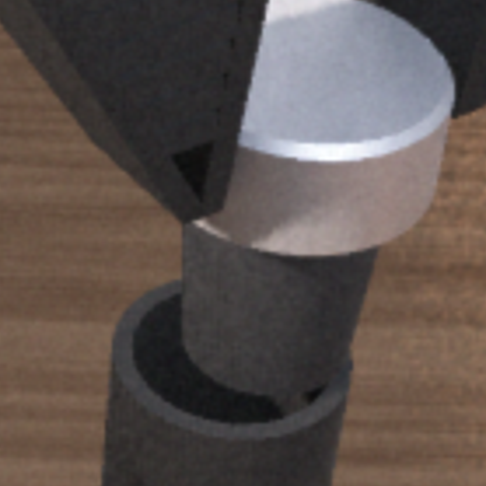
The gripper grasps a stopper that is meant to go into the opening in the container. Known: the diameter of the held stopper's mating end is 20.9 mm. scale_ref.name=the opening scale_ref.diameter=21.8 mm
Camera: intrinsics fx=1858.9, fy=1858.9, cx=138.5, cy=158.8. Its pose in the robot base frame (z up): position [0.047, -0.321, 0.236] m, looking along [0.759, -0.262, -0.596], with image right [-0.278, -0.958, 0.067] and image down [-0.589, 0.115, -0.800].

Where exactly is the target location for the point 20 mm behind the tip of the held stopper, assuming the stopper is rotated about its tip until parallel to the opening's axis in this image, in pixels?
(286, 191)

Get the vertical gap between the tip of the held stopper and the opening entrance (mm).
1.2

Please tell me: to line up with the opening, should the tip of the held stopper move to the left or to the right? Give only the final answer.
Left

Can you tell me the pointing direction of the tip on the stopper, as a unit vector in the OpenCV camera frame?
[-0.07, 0.80, 0.60]

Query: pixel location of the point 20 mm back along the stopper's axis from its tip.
(286, 191)

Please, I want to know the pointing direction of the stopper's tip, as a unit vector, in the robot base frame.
[0.00, 0.00, -1.00]

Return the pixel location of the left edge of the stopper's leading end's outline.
(182, 325)

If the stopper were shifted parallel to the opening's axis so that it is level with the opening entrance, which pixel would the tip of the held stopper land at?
(264, 345)

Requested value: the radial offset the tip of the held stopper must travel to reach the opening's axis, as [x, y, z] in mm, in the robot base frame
[-0.3, 3.8, 0.0]

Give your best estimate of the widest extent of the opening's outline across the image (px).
202

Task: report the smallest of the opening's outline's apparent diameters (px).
135

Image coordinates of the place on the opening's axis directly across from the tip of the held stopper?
(233, 343)

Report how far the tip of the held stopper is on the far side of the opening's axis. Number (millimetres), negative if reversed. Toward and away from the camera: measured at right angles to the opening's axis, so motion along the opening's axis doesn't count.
1.8

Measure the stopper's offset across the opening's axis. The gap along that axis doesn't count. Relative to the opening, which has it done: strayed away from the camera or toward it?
away

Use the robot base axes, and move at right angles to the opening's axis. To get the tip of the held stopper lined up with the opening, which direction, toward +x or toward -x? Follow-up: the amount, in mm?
0.3 mm -x

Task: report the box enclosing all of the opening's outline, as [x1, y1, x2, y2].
[132, 286, 332, 424]

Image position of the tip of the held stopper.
(265, 337)

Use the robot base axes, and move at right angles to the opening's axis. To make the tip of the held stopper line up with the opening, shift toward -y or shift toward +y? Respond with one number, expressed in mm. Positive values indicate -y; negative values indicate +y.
-3.8
